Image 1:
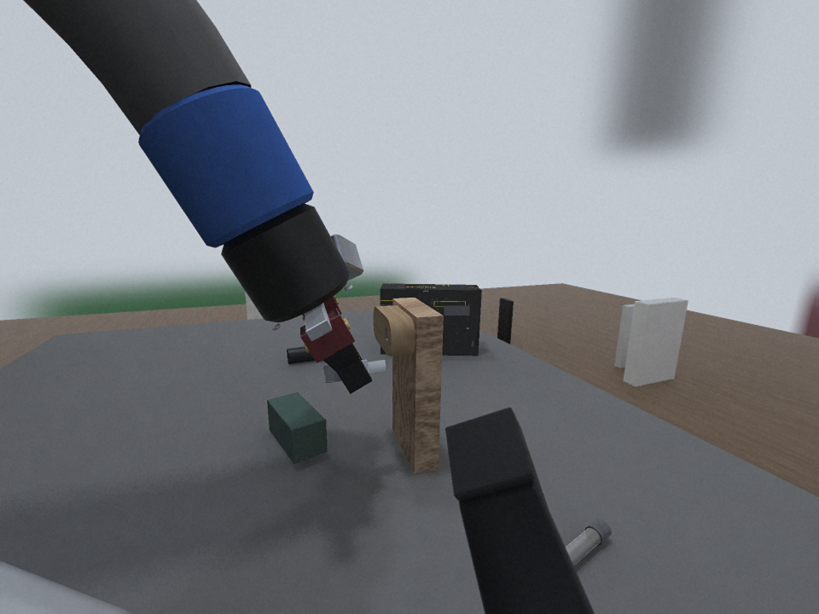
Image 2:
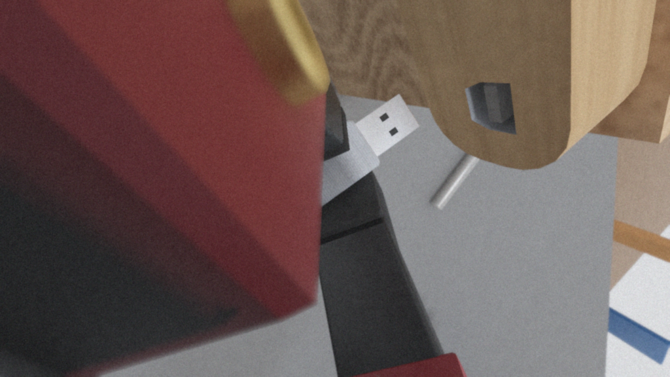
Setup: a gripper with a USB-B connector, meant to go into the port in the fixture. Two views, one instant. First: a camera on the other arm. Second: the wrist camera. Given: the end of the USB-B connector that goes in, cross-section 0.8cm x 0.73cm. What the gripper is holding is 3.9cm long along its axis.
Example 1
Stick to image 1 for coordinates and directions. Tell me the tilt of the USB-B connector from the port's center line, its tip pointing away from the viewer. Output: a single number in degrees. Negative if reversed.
-1.1
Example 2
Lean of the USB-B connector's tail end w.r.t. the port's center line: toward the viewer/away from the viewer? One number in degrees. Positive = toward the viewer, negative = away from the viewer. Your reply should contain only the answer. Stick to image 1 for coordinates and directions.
-1.1
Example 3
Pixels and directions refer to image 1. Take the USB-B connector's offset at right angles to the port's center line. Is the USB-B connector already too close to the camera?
No
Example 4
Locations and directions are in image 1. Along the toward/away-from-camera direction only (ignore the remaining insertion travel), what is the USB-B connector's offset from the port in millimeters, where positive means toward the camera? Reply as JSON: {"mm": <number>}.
{"mm": -4.3}
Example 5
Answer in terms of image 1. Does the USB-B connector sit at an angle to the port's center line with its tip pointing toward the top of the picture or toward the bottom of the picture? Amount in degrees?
2.8° up
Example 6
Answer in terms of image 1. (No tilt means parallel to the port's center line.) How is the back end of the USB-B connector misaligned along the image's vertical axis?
Tilted down
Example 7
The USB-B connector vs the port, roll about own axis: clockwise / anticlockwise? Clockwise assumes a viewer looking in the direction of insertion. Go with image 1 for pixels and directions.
Anticlockwise
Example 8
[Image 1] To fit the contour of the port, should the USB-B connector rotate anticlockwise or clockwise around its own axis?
Clockwise
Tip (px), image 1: (385, 365)
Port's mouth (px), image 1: (386, 334)
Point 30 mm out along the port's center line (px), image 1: (340, 337)
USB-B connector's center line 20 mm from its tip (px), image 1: (354, 370)
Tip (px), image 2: (403, 113)
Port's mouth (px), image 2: (489, 107)
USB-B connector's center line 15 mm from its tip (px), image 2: (349, 151)
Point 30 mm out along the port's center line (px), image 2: (338, 227)
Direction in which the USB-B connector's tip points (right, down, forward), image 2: [0.81, -0.58, 0.12]
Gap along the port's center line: 1.8 mm
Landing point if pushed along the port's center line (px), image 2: (409, 109)
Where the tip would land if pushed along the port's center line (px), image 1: (387, 365)
